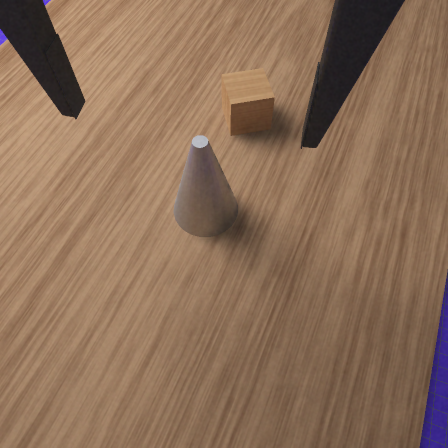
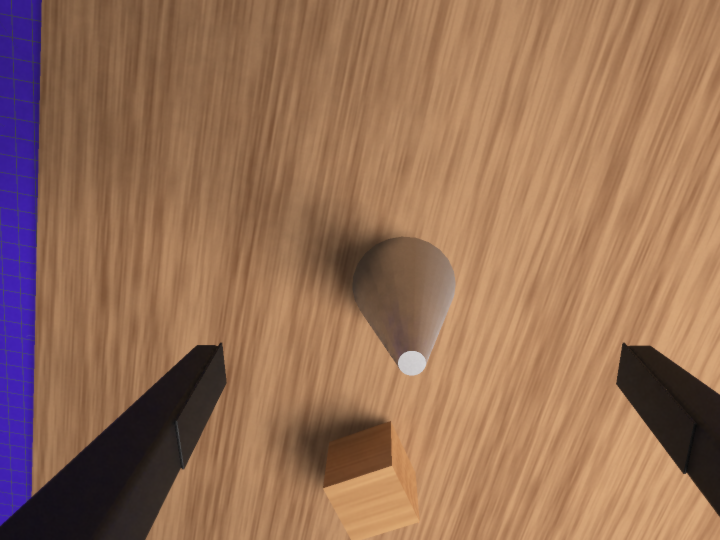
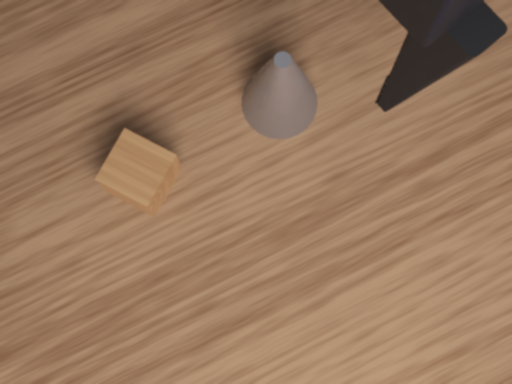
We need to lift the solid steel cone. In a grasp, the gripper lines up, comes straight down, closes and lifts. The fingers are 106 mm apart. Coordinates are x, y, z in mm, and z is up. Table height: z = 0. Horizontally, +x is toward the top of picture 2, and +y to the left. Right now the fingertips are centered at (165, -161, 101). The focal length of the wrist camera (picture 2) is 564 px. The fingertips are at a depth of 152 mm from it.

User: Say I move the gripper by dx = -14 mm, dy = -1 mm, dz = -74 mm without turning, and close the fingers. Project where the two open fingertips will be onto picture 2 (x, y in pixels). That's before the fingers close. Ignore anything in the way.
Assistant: (278, 304) and (543, 303)

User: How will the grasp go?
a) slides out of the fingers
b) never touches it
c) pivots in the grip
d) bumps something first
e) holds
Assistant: e

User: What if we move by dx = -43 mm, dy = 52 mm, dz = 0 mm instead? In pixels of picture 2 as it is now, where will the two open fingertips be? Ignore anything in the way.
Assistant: (63, 485) and (416, 489)

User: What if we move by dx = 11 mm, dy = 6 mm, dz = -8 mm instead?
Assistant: (209, 314) and (591, 313)
